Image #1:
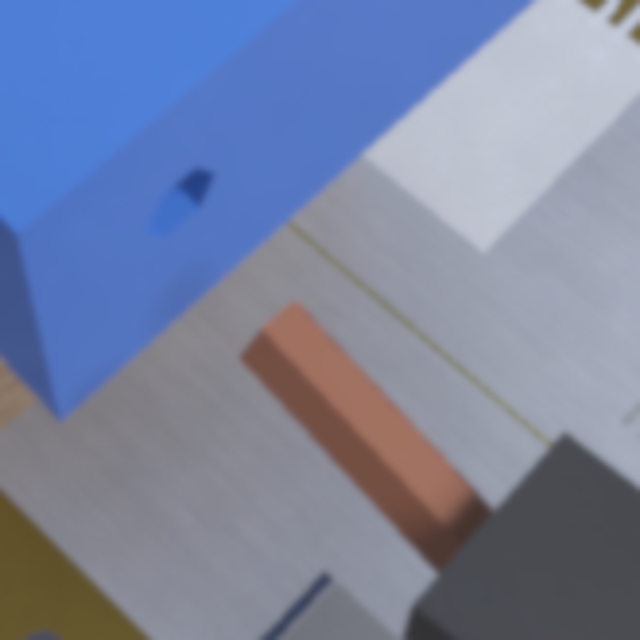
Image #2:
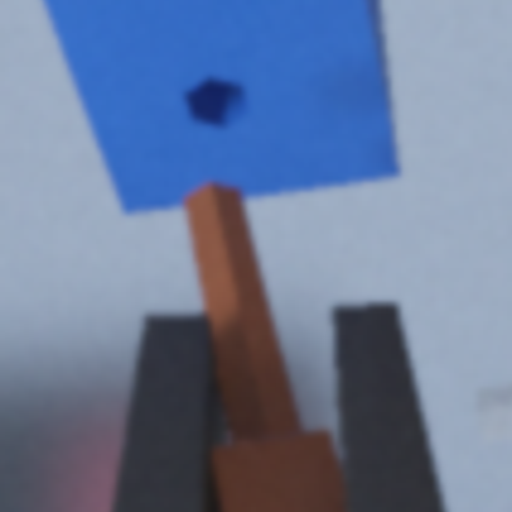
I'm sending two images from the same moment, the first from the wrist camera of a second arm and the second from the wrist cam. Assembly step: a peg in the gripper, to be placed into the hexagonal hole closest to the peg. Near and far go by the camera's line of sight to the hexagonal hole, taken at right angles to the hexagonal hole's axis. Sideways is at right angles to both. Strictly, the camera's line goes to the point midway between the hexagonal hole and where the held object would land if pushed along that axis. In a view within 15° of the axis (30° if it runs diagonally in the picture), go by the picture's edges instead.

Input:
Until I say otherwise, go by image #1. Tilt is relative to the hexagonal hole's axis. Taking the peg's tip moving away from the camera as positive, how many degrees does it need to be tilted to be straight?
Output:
10.2°
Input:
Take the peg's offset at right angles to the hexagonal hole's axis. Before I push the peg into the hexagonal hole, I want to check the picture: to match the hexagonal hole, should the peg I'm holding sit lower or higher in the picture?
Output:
higher
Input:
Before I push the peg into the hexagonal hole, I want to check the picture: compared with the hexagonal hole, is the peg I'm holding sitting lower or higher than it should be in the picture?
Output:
lower
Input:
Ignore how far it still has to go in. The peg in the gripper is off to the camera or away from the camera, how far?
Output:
To the camera, 1.3 mm.
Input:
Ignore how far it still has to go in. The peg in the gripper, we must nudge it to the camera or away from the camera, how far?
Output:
Away from the camera, 1.3 mm.
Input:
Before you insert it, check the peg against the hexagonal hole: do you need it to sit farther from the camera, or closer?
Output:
Farther
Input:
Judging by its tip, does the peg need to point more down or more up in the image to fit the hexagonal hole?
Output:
down
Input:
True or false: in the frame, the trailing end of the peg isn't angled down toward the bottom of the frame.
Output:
False
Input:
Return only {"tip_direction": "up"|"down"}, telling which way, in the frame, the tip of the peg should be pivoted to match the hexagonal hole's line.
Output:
{"tip_direction": "down"}
